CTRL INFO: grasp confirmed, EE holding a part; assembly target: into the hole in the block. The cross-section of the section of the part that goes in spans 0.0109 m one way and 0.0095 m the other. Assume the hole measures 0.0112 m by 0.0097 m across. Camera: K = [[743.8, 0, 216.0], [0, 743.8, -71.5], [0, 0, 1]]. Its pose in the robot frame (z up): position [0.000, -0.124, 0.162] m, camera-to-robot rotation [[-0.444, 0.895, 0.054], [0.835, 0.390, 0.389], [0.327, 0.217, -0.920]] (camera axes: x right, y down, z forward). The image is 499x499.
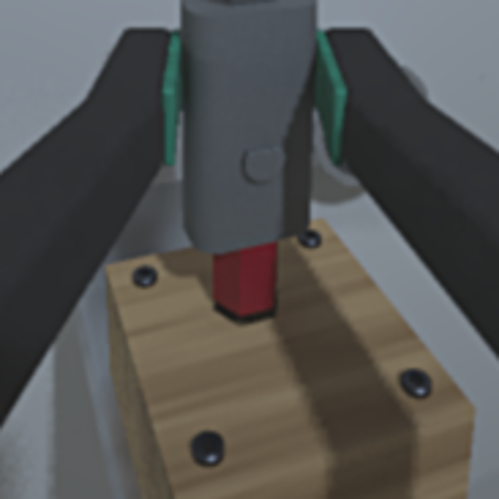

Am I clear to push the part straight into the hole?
Yes. It's lined up and straight, so slide it straight in.
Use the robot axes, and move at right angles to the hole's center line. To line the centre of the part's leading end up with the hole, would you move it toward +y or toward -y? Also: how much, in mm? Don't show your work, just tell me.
0.0 mm
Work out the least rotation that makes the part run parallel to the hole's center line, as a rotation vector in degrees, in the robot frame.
[0, 0, 0]
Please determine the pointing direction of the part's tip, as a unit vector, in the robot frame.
[0.88, 0.47, 0.00]
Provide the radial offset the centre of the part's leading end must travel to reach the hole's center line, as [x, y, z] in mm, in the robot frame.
[0.0, 0.0, -0.1]
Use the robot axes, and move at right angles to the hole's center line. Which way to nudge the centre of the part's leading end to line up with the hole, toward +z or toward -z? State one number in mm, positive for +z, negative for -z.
-0.1
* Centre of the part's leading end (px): [245, 292]
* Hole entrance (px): [245, 299]
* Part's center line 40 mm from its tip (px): [248, 54]
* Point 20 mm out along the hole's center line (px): [246, 186]
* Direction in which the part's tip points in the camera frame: [0.00, 0.97, 0.23]
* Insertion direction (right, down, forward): [0.00, 0.97, 0.23]
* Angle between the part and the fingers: 90°
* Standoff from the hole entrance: 1.4 mm
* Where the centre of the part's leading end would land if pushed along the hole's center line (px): [245, 299]
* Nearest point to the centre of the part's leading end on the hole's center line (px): [245, 291]
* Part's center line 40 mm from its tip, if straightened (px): [248, 54]
